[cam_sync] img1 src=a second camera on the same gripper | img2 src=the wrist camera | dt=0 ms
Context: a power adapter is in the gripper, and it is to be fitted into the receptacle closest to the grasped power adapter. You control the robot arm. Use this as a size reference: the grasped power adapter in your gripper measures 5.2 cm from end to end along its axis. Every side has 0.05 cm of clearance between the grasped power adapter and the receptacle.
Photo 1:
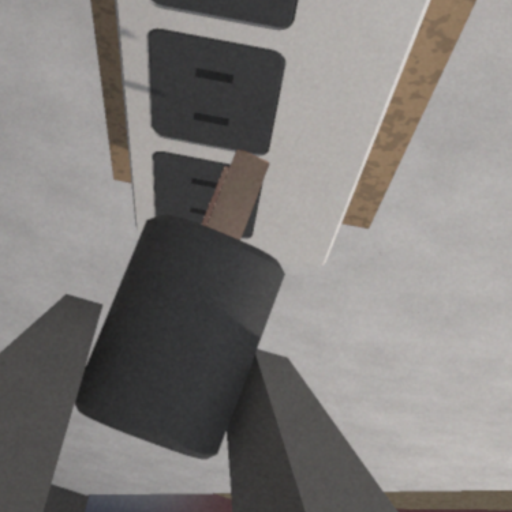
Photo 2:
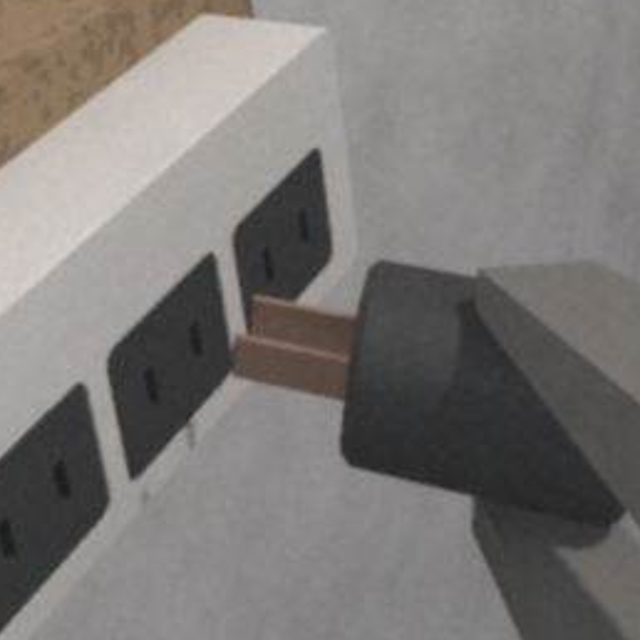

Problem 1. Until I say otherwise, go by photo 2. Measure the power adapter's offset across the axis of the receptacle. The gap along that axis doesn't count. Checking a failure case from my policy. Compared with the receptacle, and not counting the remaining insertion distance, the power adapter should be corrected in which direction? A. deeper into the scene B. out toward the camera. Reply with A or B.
A

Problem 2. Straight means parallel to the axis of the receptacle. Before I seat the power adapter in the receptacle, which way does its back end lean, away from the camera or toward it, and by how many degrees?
Away from the camera, by 20 degrees.

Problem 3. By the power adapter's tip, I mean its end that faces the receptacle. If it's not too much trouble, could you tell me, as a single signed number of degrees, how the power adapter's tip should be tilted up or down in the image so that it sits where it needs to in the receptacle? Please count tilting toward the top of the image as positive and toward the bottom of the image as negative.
+5°

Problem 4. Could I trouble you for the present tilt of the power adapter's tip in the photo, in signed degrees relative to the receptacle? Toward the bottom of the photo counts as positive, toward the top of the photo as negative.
+5°

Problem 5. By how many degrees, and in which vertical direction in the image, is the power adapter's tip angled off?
5° down

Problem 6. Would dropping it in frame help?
Yes

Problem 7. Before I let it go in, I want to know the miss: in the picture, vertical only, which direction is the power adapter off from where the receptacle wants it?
Up

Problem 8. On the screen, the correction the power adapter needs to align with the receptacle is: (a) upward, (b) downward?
(b) downward
